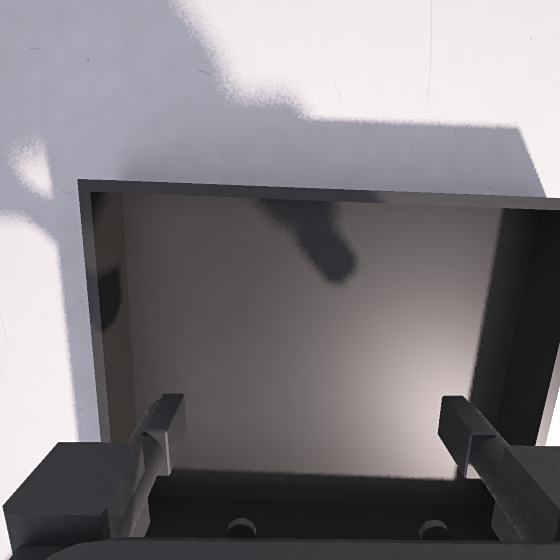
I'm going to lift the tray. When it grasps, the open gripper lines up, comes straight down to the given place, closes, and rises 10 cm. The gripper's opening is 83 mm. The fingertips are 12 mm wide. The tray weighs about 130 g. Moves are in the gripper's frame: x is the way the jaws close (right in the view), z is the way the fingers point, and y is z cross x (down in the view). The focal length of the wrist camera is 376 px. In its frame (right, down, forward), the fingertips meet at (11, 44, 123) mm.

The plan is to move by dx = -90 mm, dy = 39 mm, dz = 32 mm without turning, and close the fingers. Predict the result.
It's held firmly, and lifts cleanly.
